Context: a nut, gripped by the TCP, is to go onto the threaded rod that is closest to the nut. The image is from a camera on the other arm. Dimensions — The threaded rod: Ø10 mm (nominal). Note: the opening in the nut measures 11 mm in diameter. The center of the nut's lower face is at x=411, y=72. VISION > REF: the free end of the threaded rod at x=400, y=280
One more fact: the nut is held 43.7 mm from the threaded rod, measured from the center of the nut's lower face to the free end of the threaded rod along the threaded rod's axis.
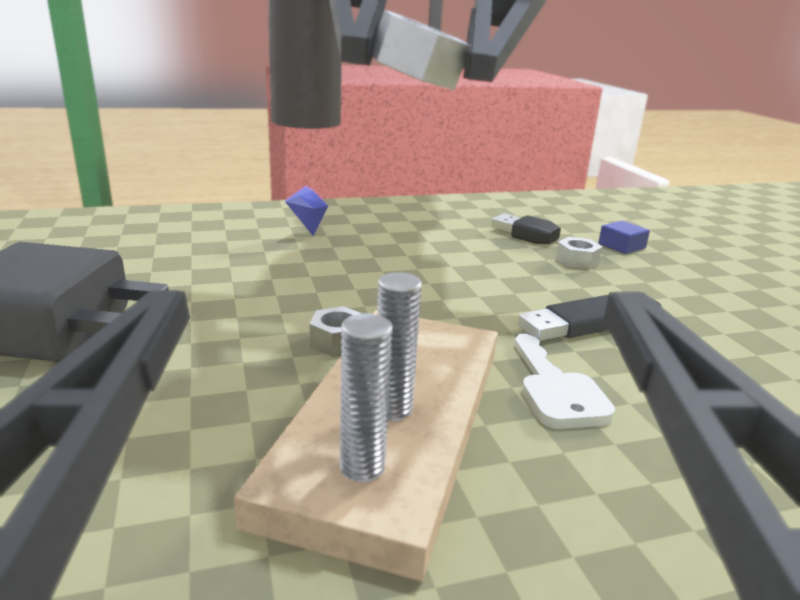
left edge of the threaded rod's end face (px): x=378, y=279
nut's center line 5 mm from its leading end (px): x=421, y=46
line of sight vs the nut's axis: 84°
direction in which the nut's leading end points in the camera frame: [-0.34, 0.84, 0.41]
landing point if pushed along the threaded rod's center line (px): x=400, y=278
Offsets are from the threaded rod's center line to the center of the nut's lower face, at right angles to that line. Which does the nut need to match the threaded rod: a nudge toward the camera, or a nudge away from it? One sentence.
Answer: It needs a nudge toward the camera.
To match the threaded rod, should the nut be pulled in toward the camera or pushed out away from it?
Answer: Pulled in
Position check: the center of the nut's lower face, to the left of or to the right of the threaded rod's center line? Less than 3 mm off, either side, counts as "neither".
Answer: neither
